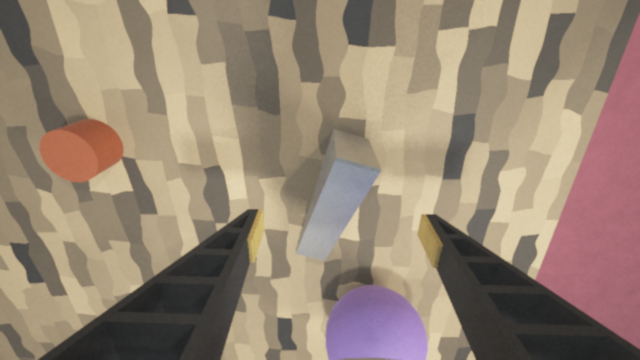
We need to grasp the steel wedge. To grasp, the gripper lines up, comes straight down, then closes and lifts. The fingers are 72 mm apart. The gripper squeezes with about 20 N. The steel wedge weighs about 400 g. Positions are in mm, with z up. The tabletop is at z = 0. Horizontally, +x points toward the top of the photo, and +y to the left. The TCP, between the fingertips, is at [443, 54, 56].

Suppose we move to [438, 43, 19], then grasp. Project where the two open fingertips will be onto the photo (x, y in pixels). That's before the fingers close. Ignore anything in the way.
[294, 192] and [417, 195]

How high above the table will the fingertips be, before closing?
19 mm

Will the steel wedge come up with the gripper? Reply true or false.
true

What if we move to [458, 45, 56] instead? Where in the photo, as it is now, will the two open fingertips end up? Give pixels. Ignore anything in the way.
[282, 192] and [444, 196]

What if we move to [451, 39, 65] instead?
[292, 216] and [461, 221]

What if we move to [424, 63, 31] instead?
[259, 224] and [386, 227]

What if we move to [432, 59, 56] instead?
[255, 239] and [404, 243]
